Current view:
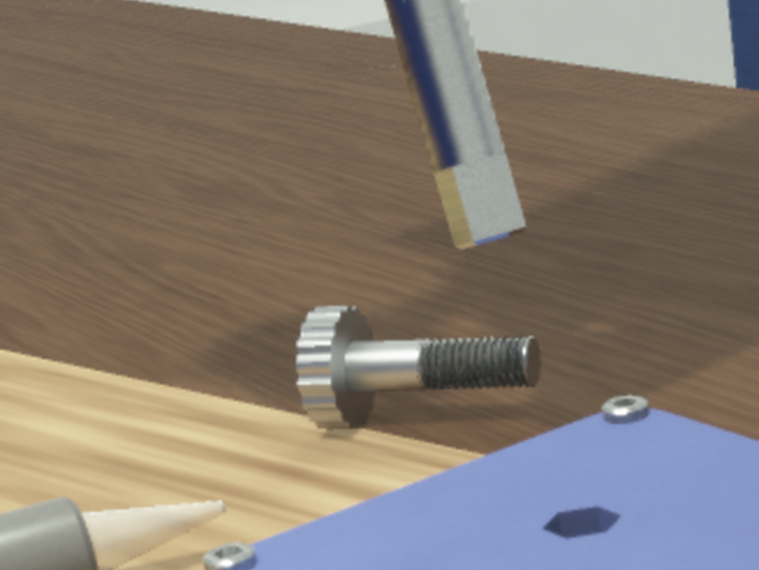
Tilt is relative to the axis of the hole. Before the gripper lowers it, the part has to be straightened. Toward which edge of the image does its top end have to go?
Right
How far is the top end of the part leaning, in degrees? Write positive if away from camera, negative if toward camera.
+14°
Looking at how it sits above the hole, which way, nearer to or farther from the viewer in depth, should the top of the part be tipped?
Toward the viewer
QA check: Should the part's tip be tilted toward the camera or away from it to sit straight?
The tip should be tilted 14° away from the camera.
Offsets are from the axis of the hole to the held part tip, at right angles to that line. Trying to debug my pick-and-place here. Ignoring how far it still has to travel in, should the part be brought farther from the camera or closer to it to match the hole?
Closer
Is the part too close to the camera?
No.
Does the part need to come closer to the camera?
Yes.
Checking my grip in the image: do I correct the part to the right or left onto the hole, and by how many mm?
Right, 6 mm
